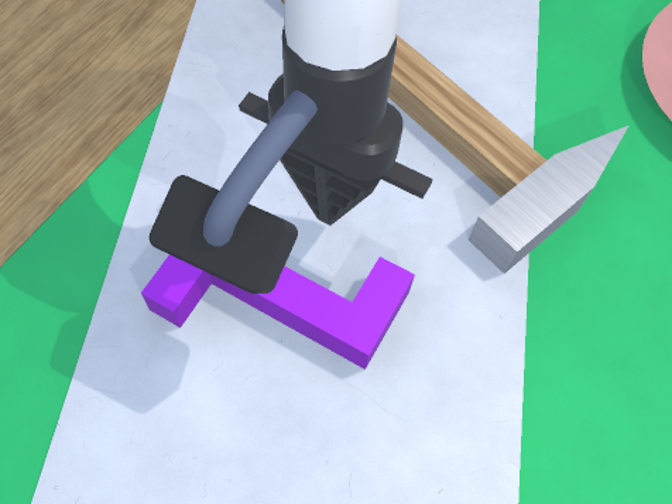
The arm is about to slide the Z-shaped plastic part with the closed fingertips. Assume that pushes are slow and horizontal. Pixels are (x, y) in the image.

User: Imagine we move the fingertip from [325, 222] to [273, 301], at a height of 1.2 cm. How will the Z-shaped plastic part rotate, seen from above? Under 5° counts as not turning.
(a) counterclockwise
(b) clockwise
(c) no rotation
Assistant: c
